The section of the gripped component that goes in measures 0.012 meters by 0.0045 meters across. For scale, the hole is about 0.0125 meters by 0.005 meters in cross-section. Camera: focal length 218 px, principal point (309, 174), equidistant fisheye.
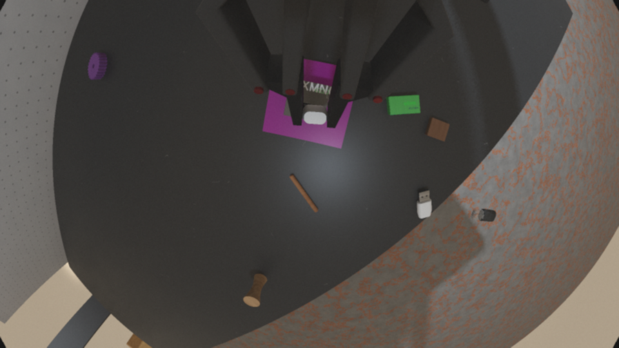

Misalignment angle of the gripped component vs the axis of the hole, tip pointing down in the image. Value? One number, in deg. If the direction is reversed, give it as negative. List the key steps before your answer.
Tip at (314, 107)
30 mm back along its center line: (315, 117)
If it were straight, that would be at (311, 109)
The difference has a component of 8.3 px down in the image
At about 1.58 px/mm, that's 8.3 / 1.58 = 5.3 mm
Its tail end leans asin(5.3 / 30) = 10° that way, so its tip points up in the image
Answer: -10

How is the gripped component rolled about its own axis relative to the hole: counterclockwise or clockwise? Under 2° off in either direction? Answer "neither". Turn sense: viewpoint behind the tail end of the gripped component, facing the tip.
counterclockwise

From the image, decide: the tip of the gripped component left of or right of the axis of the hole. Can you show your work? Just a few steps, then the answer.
Tip at (314, 107), hole at (309, 106)
Gap along the axis ≈ 9.6 mm
Pushed straight in, it lands at (315, 107)
Its miss has a component of 6.4 px right
Scale that way ≈ 1.24 px/mm
Offset = 6.4 / 1.24 = 5.2 mm
Answer: right

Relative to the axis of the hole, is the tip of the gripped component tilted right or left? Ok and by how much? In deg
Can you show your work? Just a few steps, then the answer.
Tip at (314, 107)
30 mm back along its center line: (315, 117)
If it were straight, that would be at (311, 109)
The difference has a component of 4.1 px right
At about 1.6 px/mm, that's 4.1 / 1.6 = 2.6 mm
Its tail end leans asin(2.6 / 30) = 5° that way, so its tip points left
Answer: left, 5°
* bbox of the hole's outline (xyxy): [301, 102, 317, 111]
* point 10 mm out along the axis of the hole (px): (307, 107)
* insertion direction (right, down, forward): [0.10, -0.33, 0.94]
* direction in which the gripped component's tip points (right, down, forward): [0.02, -0.49, 0.87]
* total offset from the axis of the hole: 5.2 mm
